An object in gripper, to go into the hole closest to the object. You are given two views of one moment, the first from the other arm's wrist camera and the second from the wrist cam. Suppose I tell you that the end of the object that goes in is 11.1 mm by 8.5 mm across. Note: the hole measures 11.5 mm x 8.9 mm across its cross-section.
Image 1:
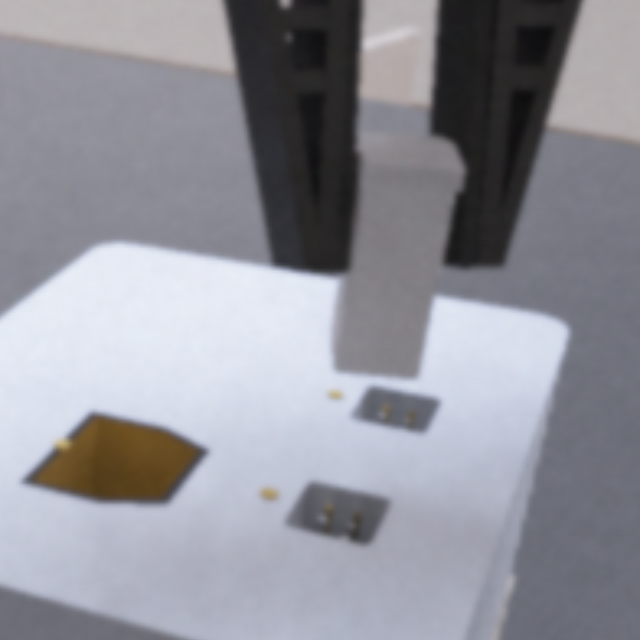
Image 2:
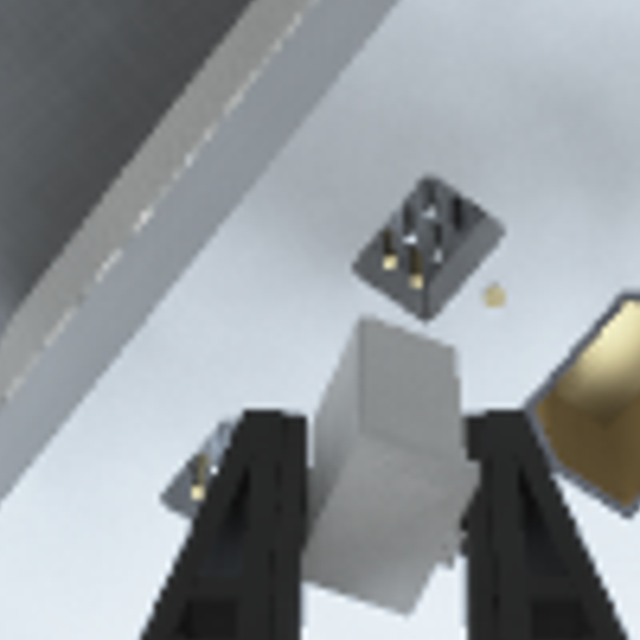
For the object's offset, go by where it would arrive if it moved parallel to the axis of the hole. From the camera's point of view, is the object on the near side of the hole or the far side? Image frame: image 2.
The far side.
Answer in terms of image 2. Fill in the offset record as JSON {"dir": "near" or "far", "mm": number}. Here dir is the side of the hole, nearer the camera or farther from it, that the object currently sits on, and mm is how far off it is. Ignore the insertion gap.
{"dir": "far", "mm": 5.6}
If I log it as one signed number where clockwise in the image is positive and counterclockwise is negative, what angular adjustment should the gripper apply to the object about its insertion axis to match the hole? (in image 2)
15°
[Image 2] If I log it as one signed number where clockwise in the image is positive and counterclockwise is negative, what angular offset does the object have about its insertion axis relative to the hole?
-15°
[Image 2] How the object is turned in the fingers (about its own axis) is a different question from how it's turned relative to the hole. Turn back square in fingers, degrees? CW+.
-22°
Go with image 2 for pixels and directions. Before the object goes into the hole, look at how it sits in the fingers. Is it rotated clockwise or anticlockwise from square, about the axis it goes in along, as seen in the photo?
It's rotated clockwise from square.
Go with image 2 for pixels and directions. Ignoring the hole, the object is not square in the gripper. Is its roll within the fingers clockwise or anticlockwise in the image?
Clockwise
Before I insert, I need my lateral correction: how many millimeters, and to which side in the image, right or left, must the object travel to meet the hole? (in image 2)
4.2 mm, right
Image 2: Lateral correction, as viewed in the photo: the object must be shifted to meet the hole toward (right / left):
Right
